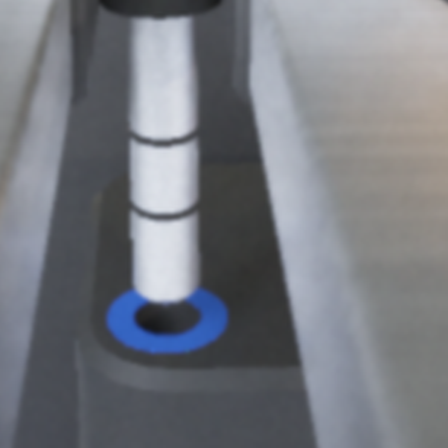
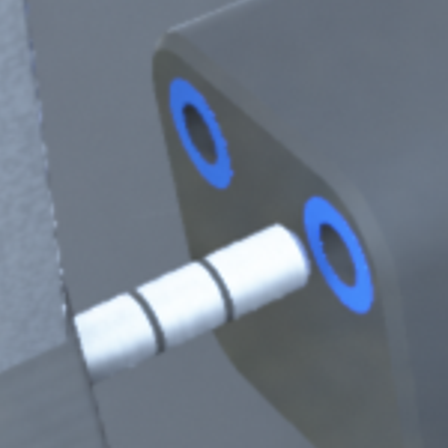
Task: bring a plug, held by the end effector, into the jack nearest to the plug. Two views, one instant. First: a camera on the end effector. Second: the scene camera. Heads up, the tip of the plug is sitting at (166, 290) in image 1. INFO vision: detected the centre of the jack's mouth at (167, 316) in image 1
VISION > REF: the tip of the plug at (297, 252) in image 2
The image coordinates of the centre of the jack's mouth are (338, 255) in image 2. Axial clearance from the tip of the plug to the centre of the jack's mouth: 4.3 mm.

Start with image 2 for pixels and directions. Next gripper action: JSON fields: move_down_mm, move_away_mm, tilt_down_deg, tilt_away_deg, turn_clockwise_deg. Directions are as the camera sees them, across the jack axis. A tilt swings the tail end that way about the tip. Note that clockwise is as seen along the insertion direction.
{"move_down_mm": 1.9, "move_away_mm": 1.6, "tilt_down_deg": 0, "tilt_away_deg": 0, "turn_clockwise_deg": 0}
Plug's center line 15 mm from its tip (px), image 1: (163, 148)
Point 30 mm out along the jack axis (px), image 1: (163, 33)
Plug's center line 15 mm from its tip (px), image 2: (162, 314)
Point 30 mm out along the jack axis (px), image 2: (67, 381)
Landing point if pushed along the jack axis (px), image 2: (335, 235)
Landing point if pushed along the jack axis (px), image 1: (167, 330)

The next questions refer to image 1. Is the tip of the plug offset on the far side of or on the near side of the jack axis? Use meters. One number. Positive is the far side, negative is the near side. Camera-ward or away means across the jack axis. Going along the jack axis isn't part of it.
-0.0025

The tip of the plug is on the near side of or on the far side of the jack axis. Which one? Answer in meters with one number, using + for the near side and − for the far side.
0.0025
